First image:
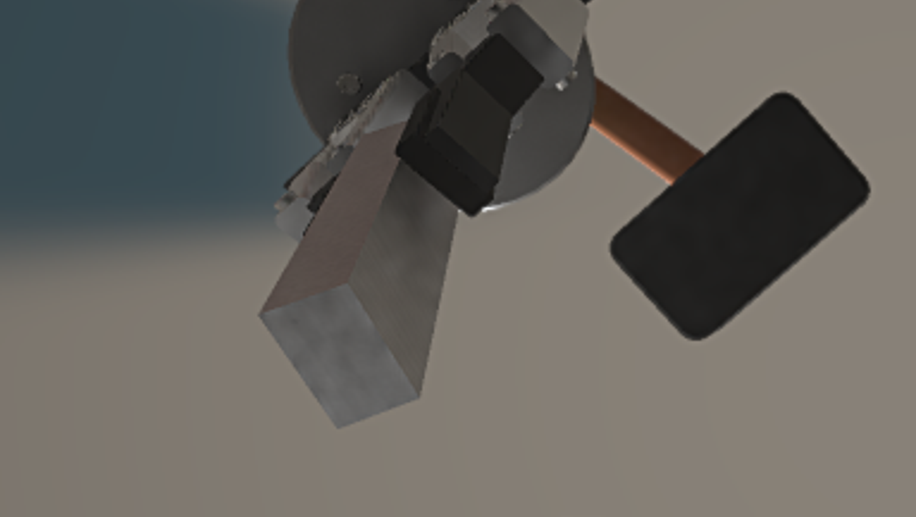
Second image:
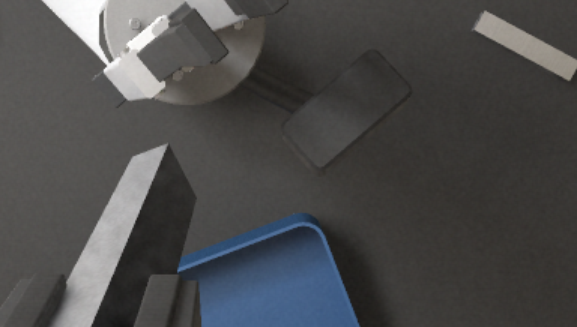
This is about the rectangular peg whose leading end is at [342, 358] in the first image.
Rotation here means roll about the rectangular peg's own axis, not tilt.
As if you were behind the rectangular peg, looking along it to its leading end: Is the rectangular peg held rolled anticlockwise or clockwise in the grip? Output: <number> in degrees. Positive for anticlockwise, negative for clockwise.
+22
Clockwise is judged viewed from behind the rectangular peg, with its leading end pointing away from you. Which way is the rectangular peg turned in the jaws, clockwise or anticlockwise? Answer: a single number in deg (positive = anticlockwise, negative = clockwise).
+22
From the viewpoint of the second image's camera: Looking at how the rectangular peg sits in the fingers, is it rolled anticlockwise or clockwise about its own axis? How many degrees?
anticlockwise, 22°
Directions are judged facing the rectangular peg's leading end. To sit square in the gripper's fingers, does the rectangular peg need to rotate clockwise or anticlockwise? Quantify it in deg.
anticlockwise, 22°
